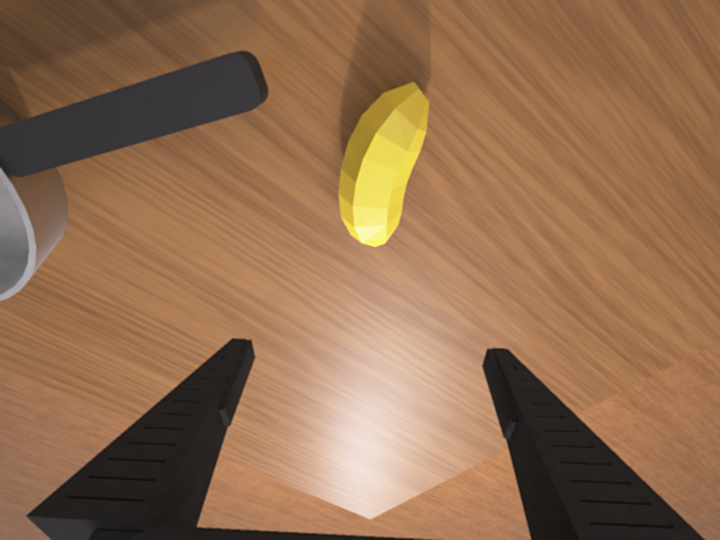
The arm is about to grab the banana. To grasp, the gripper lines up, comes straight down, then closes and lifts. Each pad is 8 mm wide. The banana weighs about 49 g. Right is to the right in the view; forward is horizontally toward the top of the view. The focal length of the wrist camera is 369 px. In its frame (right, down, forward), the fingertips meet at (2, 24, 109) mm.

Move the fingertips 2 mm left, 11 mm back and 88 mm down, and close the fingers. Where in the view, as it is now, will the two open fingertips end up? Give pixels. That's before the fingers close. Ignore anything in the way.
(301, 236) and (435, 240)

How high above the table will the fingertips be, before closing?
37 mm

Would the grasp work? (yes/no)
no

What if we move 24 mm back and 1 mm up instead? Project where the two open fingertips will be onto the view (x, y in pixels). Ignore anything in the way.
(264, 402) and (470, 410)

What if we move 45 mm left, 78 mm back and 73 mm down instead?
(234, 348) and (350, 352)

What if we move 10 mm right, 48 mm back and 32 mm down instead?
(313, 372) and (469, 378)
